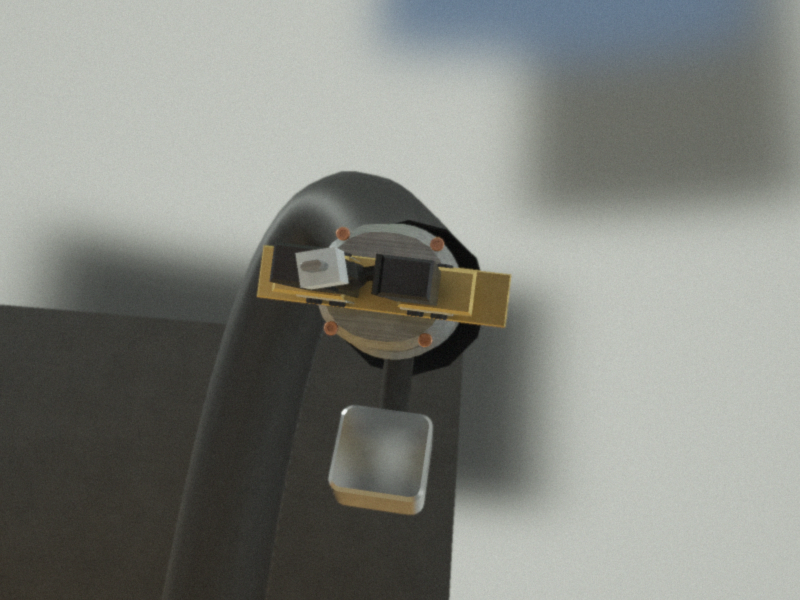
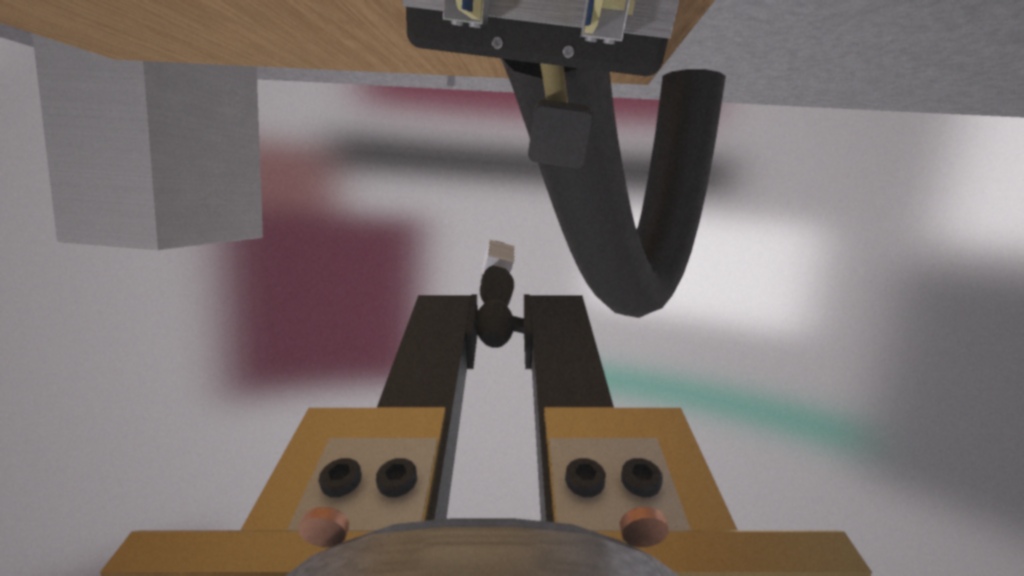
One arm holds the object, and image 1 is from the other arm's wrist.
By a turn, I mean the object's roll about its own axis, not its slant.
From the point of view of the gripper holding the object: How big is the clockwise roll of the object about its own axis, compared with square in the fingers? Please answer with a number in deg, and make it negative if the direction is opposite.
16

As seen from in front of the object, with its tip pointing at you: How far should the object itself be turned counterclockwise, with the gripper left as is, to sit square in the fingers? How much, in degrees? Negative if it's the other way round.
-16

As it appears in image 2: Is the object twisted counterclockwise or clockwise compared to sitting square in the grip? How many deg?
Clockwise, 16°

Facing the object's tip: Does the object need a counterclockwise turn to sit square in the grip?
No
